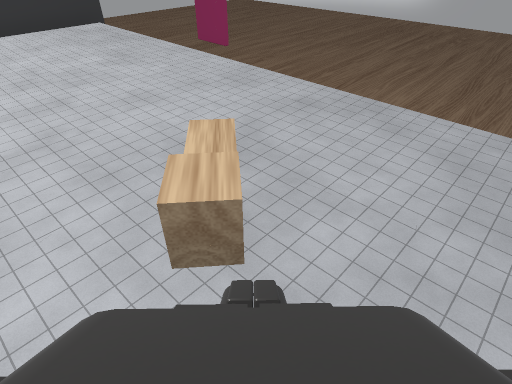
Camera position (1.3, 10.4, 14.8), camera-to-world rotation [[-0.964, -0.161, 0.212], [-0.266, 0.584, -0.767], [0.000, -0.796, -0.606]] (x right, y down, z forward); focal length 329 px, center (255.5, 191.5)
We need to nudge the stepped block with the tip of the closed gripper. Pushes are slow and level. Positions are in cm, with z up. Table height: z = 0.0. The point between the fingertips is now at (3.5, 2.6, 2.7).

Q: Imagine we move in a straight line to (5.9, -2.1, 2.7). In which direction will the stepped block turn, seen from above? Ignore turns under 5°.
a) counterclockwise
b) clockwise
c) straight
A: c

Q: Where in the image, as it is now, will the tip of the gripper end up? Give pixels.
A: (234, 221)

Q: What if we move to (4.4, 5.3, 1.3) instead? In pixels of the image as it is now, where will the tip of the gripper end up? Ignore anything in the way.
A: (214, 379)

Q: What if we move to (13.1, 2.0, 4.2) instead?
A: (60, 227)

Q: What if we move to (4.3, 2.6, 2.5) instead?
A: (236, 302)

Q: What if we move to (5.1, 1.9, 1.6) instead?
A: (225, 297)
